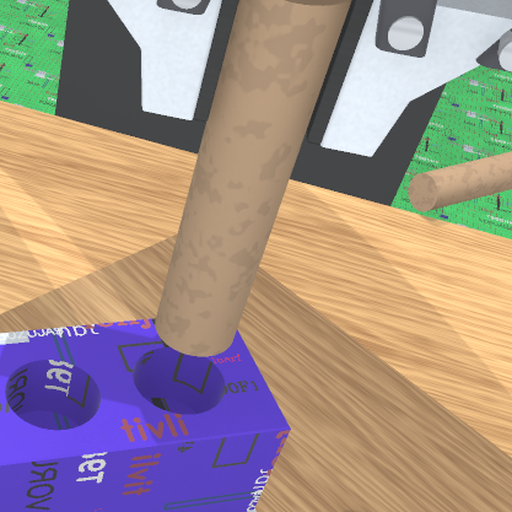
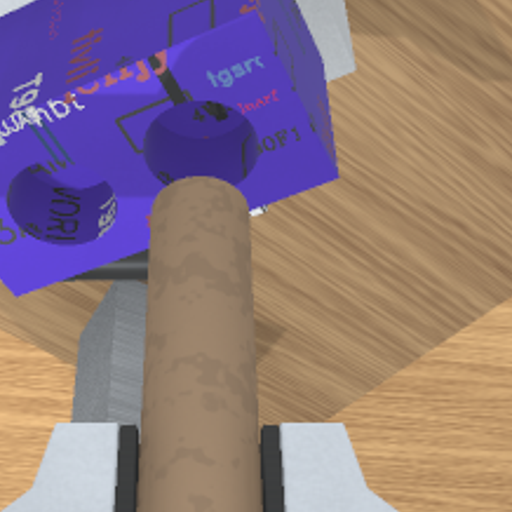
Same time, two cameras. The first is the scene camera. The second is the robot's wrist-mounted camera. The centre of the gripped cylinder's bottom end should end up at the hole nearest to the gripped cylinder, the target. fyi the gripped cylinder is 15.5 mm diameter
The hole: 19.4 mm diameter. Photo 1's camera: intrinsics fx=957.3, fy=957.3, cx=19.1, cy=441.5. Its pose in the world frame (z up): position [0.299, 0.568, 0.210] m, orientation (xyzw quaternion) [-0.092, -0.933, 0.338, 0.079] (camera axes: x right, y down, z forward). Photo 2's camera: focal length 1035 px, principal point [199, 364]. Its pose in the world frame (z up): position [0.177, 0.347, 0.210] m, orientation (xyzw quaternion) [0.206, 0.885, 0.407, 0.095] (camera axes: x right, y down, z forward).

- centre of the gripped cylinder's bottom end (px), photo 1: [194, 328]
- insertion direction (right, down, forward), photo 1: [-0.09, 0.65, 0.76]
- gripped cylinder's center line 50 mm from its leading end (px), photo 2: [199, 479]
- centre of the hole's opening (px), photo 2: [200, 149]

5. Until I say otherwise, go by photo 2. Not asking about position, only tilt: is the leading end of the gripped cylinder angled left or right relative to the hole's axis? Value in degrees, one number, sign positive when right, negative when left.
0
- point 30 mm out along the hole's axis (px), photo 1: [213, 265]
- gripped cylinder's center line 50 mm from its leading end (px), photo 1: [266, 90]
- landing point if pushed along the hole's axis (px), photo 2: [200, 154]
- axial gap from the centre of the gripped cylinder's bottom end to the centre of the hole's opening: 15.2 mm
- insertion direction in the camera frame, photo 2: [0.00, -0.76, 0.65]

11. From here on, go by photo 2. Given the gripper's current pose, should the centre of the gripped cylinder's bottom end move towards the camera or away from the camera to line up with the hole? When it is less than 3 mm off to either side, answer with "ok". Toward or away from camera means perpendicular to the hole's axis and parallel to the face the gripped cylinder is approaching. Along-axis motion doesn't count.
ok
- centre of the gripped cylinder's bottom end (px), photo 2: [200, 214]

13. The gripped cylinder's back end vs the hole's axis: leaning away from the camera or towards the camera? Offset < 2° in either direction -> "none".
none
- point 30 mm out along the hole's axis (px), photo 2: [201, 276]
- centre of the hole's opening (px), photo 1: [179, 379]

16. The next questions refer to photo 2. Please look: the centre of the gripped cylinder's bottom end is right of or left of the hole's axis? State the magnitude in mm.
left, 0.1 mm
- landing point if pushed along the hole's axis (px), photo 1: [177, 382]
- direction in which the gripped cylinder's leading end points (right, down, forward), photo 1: [-0.08, 0.64, 0.76]
